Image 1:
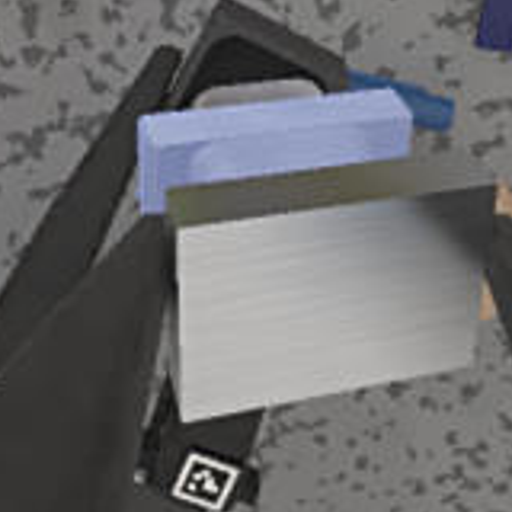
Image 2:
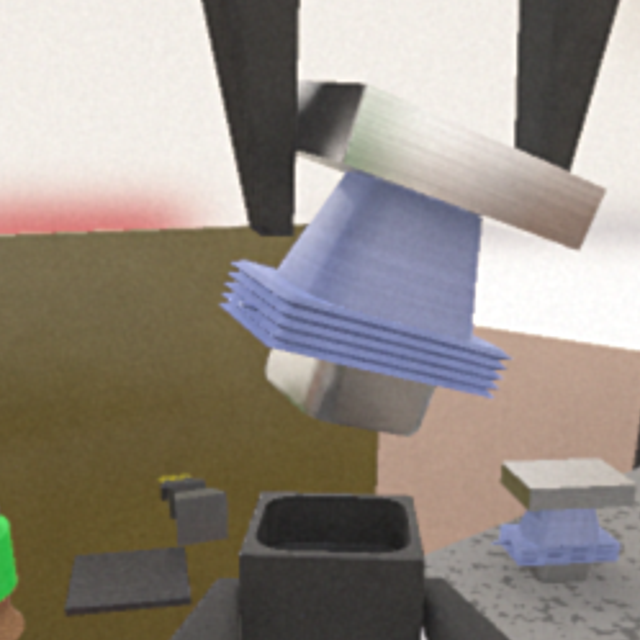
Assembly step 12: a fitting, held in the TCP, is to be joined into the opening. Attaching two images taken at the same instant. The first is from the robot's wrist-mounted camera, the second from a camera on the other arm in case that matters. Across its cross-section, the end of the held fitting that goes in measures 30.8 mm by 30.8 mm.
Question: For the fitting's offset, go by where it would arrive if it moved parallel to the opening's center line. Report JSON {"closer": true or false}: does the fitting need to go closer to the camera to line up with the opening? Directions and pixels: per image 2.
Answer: {"closer": true}

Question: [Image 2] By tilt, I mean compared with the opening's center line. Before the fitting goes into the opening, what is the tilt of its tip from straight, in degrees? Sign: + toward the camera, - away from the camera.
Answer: -2°

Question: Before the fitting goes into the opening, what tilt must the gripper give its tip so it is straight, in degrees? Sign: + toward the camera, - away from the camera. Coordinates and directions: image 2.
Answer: +2°

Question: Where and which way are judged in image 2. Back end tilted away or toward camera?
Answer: toward

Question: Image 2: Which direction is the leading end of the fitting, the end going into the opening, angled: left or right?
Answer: left

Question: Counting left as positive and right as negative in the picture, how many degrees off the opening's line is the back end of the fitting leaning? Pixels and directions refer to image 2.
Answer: -18°
